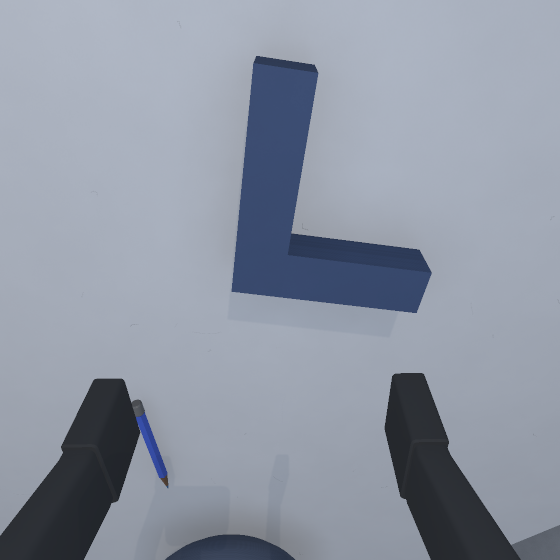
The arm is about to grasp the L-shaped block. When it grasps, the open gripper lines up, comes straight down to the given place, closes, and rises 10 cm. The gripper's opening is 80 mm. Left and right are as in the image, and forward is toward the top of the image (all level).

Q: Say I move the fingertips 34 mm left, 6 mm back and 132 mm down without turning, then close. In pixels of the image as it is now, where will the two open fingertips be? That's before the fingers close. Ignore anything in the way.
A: [141, 233] and [281, 230]

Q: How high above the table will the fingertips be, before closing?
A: 12 mm

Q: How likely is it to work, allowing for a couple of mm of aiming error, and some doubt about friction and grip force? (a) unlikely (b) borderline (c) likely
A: a
